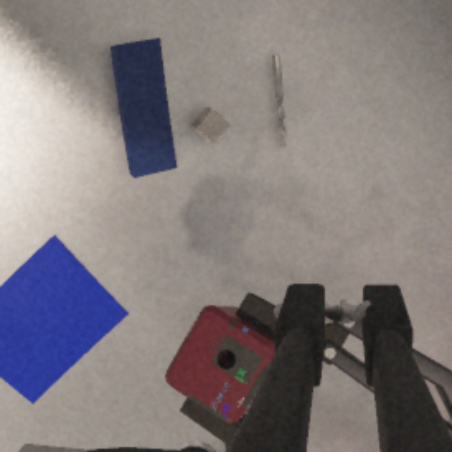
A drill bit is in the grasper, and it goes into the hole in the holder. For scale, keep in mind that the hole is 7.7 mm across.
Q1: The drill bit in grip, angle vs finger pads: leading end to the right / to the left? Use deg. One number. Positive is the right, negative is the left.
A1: -20

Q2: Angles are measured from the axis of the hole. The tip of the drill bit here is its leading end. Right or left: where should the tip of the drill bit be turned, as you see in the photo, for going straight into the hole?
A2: right

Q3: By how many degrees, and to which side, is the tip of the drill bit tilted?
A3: 20° to the left

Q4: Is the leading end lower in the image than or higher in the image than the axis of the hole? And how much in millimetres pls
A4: higher, 19 mm

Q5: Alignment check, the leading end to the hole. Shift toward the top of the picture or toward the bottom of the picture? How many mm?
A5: down, 19 mm
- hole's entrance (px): (226, 359)
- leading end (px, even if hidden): (281, 311)
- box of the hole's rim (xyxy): [216, 349, 235, 368]
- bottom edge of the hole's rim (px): (226, 369)
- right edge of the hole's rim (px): (235, 359)
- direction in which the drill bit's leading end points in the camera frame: [-0.32, -0.01, 0.95]
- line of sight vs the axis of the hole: 13°

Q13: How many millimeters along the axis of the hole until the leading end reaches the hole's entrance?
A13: Unclear when looking along the axis: roughly 1 to 24 mm. A look from the side would help.
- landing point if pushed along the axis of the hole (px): (283, 311)
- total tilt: 20°
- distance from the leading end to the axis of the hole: 30 mm
